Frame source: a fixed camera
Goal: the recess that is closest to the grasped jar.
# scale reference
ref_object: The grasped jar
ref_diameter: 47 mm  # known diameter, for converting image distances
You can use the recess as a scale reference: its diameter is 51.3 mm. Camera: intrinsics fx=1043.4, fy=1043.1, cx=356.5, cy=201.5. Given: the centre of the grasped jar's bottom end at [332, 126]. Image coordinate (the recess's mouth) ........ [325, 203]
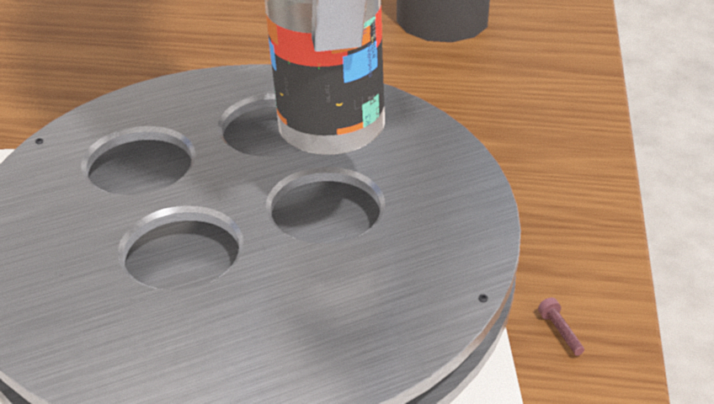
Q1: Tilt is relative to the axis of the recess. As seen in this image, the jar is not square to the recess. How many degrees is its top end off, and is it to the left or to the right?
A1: 2 degrees, to the left

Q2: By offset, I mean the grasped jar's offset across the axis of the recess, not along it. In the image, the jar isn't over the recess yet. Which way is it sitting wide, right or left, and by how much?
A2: Right, 4 mm

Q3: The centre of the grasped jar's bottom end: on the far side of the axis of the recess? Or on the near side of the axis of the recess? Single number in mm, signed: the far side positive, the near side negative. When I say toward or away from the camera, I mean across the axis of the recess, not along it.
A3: 5

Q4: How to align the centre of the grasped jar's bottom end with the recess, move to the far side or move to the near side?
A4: near side

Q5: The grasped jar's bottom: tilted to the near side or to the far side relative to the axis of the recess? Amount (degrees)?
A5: 1° to the near side

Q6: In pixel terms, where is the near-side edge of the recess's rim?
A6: [326, 240]

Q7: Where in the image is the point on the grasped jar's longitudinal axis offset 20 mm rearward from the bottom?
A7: [329, 87]

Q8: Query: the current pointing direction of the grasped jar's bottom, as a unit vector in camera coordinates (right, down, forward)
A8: [0.05, 0.78, 0.62]

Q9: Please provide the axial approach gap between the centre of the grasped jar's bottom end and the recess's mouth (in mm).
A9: 40
